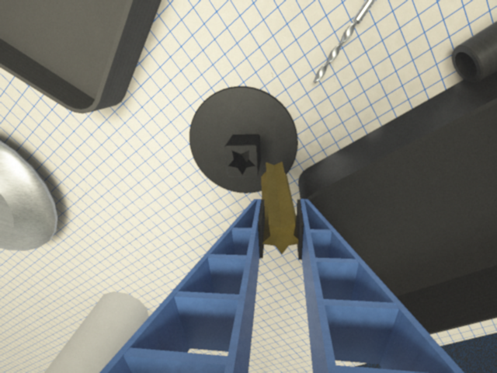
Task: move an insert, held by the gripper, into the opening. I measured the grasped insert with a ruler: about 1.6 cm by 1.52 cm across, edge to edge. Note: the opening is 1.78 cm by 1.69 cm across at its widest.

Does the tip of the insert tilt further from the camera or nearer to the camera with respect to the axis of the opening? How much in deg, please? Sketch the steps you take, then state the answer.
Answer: If it were straight, the insert would be seen about 24° from end-on
It's seen about 24° from end-on
Its rear end leans 24 - 24 = 0°
So: 0°
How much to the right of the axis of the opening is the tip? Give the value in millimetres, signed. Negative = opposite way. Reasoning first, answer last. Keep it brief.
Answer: Tip at [274, 172], opening at [241, 161]
Gap along the axis ≈ 2.3 mm
Pushed straight in, it lands at [274, 170]
Its miss has a component of 34.0 px to the right
Scale that way ≈ 1.59 px/mm
Offset = 34.0 / 1.59 = 21.4 mm
So: 21.4
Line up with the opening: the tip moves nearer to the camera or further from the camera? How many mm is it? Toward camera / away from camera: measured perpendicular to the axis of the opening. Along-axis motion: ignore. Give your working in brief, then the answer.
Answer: Tip at [274, 172], opening at [241, 161]
Gap along the axis ≈ 2.3 mm
Pushed straight in, it lands at [274, 170]
Its miss has a component of 1.8 px further from the camera
Scale that way ≈ 1.47 px/mm
Offset = 1.8 / 1.47 = 1.2 mm
So: 1.2 mm nearer
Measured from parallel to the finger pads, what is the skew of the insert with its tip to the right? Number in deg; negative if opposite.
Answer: -4
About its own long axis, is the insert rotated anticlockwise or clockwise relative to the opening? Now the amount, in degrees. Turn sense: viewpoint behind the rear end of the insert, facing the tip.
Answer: 0°
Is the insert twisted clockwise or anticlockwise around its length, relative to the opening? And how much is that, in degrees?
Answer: 0°
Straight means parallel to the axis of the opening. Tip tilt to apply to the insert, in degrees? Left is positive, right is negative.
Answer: -4°
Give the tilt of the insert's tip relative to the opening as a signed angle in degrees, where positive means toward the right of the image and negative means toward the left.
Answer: -4°
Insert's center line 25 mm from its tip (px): [276, 191]
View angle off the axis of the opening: 23°
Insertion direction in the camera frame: [0.10, -0.46, 0.88]
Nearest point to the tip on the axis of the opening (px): [240, 163]
